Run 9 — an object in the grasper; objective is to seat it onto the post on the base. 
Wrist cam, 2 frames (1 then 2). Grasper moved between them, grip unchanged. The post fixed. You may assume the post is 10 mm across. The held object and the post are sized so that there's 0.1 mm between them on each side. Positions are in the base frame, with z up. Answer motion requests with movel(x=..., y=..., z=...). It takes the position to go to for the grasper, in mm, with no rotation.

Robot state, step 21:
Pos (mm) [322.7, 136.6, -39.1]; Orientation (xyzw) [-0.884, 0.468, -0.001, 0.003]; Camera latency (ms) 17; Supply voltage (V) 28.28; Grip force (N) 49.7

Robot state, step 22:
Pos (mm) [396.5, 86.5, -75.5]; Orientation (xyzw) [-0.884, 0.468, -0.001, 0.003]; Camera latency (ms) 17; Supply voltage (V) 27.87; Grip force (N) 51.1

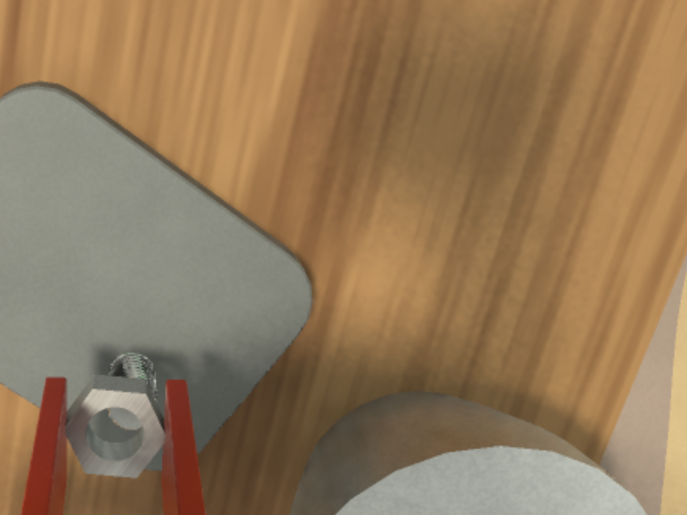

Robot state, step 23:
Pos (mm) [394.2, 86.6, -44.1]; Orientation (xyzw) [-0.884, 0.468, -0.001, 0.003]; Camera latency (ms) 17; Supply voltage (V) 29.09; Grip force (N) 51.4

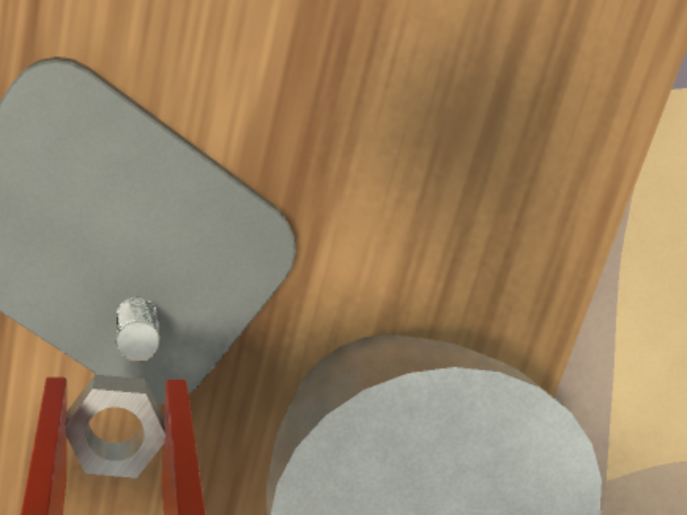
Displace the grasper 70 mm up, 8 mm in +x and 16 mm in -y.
movel(x=402.2, y=70.6, z=25.9)
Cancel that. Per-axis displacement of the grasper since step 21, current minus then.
[71.5, -50.0, -5.0]
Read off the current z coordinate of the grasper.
-44.1 mm
